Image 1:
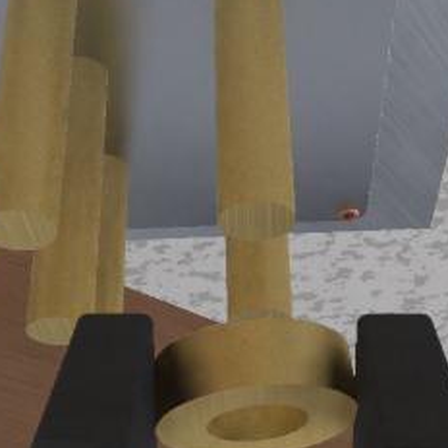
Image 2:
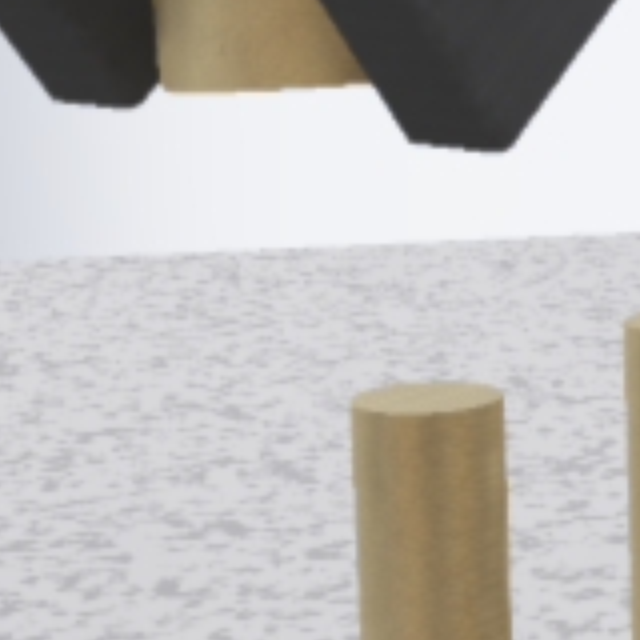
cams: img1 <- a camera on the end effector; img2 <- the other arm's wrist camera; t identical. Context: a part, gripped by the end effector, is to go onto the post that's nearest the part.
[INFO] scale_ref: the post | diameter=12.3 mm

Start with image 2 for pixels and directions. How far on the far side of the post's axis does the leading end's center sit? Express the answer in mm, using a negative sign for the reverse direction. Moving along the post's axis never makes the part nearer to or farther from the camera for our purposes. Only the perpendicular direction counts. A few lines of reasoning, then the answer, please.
Image 2: leading end at x=342, y=78, post at x=427, y=396
Image 1: leading end at x=251, y=359, post at x=256, y=221
Let g be the gap along the axis, d the offset away from image 2's camera, and s the offset to the right in image 2
s ≈ -5.4 mm
In image 2 it looks 24.5 mm out along the axis: 0.98 g + 0.21 d = 24.5
In image 1 it looks -1.4 mm across the axis (right is positive): 0.66 d - 0.75 s = -1.4
Solving: g = 26.8 mm, d = -8.3 mm
=> -8.3

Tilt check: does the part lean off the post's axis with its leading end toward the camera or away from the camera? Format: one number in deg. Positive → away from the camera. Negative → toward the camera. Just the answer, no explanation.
-3

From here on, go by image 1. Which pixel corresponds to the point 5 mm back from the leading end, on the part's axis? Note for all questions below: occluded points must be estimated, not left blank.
x=255, y=395

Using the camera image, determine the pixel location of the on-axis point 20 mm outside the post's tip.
x=261, y=341

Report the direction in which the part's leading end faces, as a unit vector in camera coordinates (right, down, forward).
[-0.10, -0.82, 0.56]

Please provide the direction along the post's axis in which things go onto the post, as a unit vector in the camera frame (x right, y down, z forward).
[-0.03, -0.83, 0.56]

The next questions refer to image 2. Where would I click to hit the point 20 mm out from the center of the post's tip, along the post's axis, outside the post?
x=417, y=153

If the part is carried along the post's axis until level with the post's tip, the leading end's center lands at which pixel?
x=357, y=423

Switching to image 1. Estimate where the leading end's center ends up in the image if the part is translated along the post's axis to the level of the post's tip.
x=245, y=187
